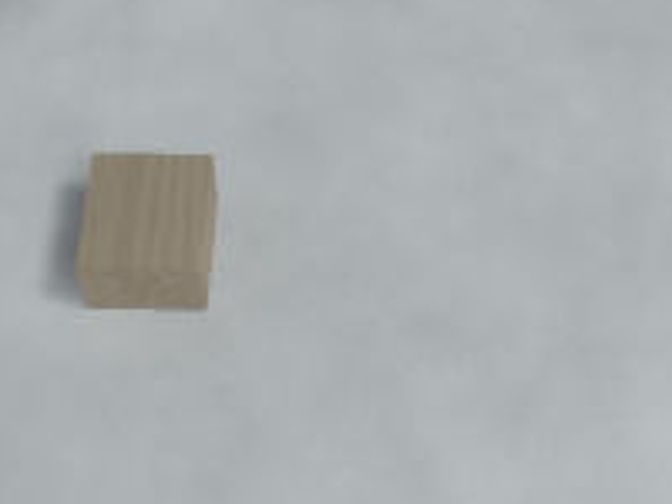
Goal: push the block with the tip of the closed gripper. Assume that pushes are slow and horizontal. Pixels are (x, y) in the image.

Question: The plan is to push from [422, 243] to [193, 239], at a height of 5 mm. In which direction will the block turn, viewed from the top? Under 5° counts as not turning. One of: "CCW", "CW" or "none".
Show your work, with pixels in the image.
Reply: In the image, it goes mostly left.
The center of mass is at [149, 231]. Projected to the push's height, it's at [150, 237].
The push's line passes through the center of mass.
Pushing left, through the center of mass, slides it with almost no turn.
Answer: none
